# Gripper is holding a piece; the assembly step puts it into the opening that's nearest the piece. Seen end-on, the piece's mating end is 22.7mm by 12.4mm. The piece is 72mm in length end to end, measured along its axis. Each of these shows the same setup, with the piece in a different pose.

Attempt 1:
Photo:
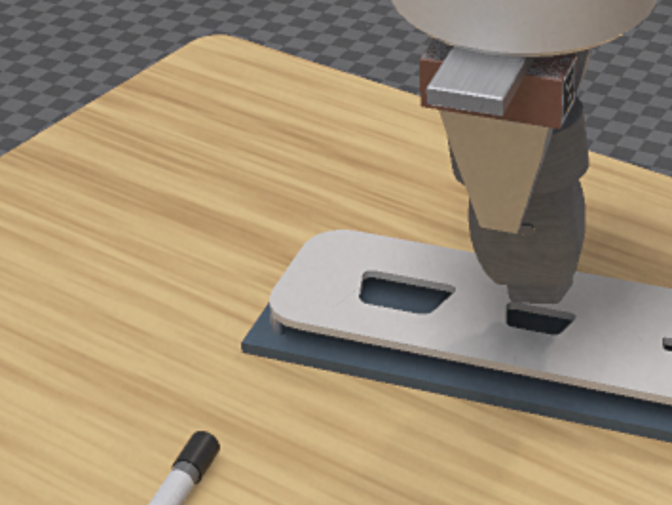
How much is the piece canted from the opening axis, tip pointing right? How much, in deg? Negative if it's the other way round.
7

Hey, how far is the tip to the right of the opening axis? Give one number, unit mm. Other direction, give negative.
0

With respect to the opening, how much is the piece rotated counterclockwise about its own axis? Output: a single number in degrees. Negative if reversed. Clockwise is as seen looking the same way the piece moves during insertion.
5

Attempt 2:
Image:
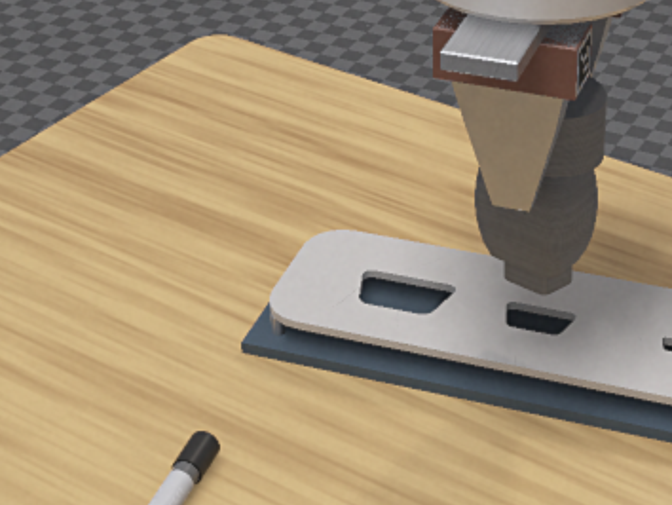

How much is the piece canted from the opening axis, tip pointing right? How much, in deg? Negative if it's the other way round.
0

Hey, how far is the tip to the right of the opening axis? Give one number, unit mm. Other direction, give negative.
-1

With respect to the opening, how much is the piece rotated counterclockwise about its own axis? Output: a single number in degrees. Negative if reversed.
-19

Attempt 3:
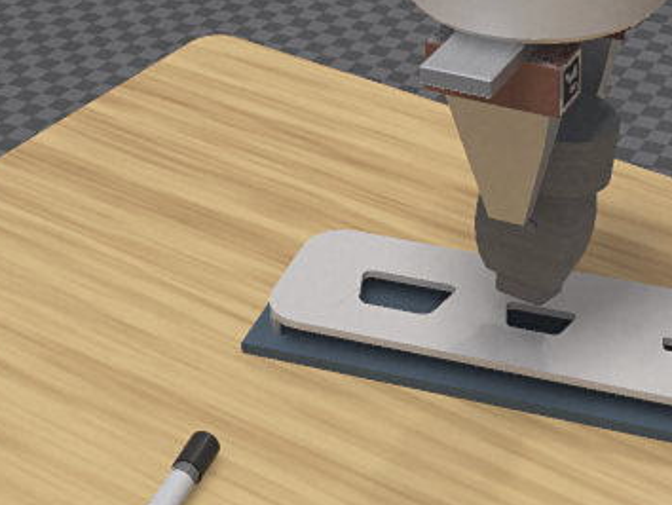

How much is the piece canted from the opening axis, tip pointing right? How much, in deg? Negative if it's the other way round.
-6

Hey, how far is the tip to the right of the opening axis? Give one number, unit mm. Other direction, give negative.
-5

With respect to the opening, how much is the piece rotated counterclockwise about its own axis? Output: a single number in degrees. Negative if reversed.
-8

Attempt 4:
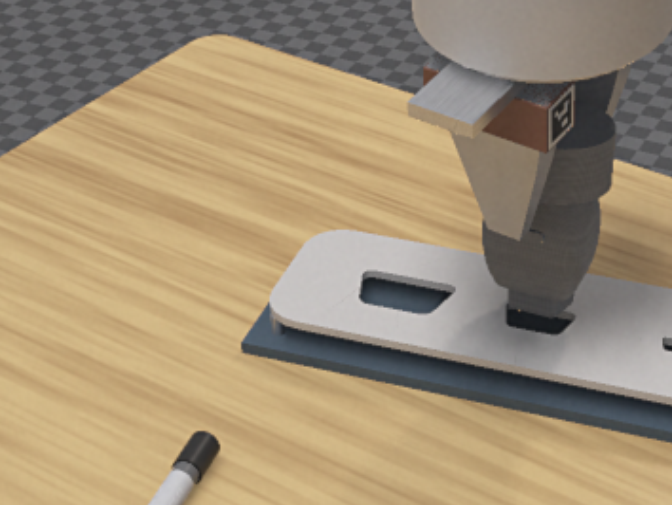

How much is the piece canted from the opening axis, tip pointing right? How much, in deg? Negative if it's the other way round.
-2

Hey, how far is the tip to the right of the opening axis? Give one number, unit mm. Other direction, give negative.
0

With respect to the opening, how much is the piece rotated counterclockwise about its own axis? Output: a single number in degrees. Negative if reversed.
-4

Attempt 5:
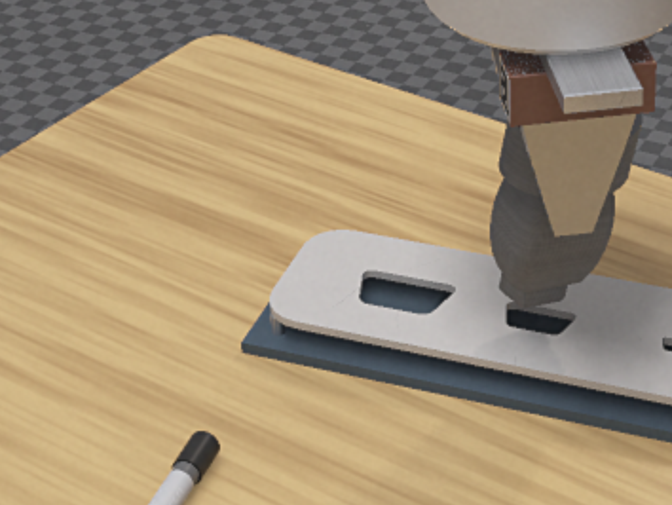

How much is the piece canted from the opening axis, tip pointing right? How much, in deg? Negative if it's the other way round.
-9

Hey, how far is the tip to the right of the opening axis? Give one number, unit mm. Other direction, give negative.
-1

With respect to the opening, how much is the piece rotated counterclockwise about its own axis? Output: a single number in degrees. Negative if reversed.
44

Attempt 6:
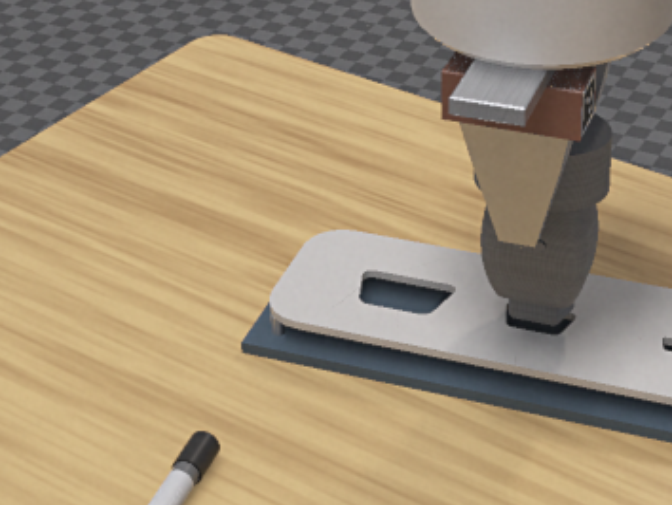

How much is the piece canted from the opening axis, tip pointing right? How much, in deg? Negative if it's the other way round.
0

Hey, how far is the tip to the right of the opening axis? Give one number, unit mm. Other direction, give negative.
0

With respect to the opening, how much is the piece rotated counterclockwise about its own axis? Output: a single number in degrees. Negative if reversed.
0

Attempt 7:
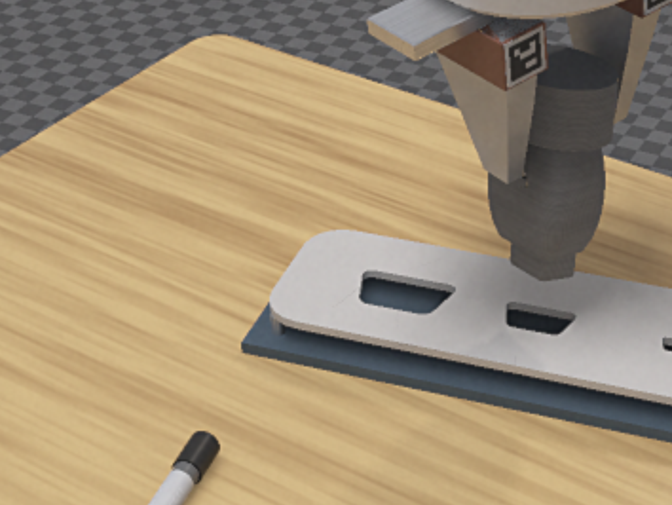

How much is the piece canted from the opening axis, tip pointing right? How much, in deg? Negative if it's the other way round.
-3

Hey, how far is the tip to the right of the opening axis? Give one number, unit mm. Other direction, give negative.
0

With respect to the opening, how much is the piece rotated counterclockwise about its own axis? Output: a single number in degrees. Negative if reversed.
-33

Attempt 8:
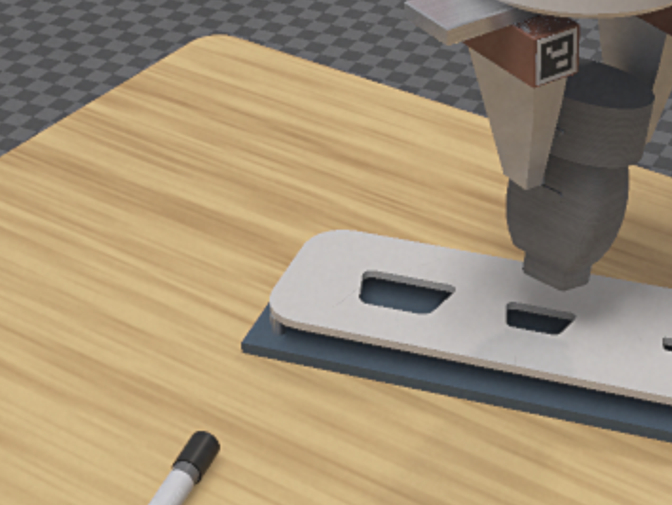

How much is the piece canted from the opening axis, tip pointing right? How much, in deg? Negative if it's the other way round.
-8

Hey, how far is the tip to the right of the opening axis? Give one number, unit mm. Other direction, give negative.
4

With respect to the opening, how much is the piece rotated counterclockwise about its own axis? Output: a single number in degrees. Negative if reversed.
-18
